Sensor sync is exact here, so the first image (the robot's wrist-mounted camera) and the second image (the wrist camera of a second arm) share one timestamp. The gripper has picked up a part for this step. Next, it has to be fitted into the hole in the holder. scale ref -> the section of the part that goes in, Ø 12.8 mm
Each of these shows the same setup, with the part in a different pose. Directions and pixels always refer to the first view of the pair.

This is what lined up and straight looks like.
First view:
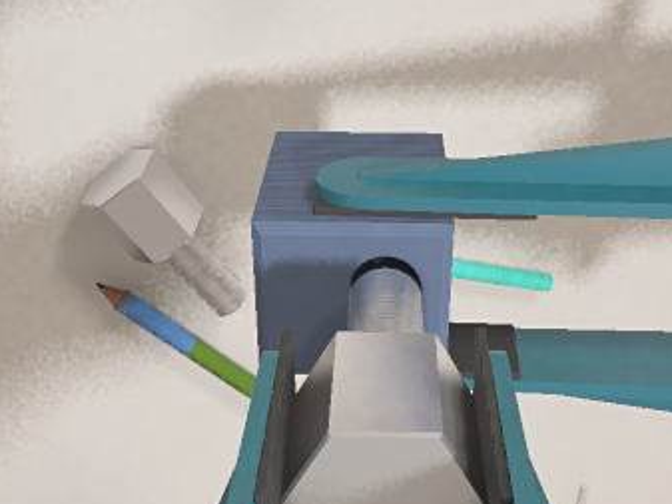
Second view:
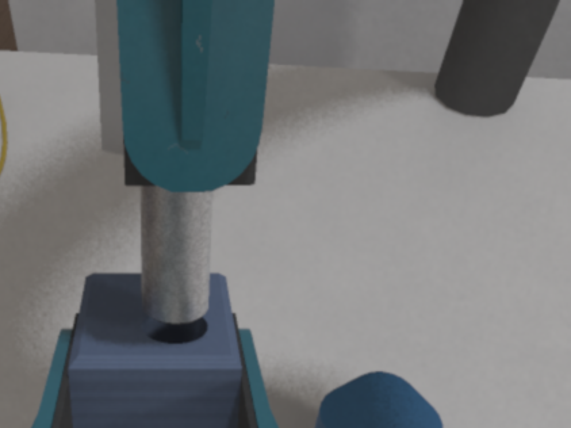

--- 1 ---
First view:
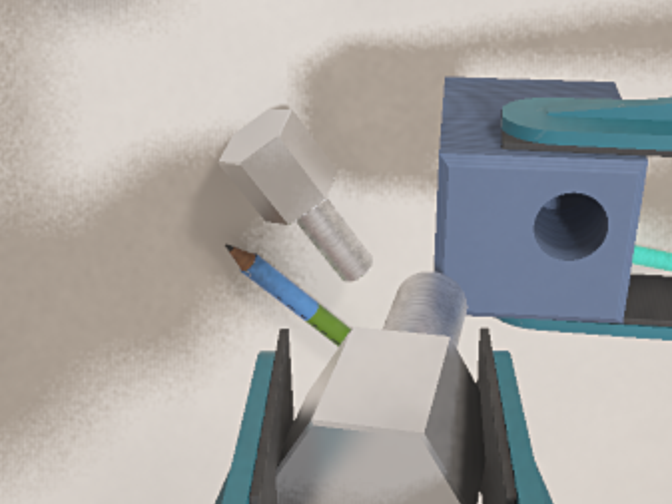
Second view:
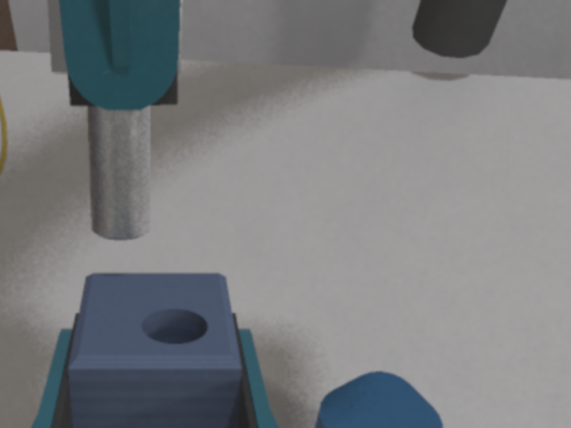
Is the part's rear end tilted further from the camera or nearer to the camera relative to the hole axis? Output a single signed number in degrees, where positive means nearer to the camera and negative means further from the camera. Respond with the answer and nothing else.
1
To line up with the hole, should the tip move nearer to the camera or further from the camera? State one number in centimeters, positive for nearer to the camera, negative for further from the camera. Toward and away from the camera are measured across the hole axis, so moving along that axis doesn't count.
0.8
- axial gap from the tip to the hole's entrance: 0.9 cm

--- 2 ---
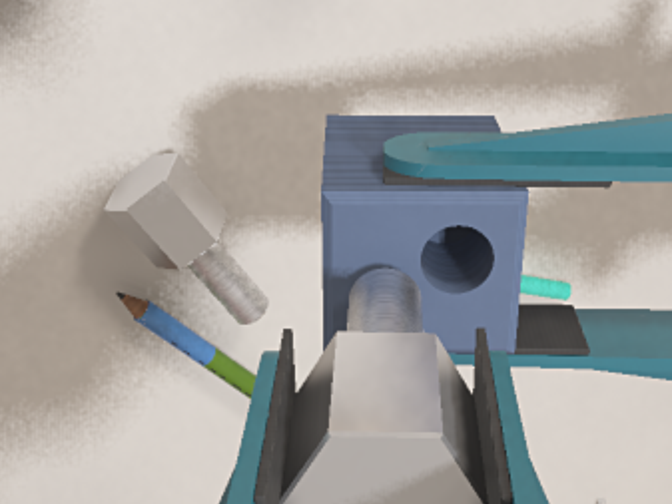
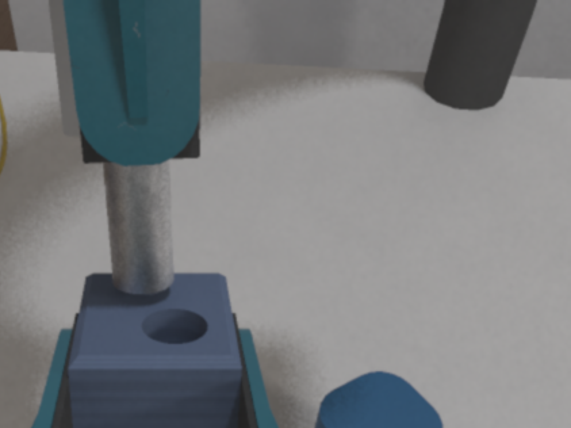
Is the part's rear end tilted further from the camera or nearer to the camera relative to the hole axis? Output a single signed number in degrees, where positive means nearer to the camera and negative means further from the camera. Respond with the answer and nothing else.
-2
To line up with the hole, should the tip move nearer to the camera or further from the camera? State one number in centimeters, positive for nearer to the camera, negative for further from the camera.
0.4
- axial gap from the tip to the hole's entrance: 0.2 cm
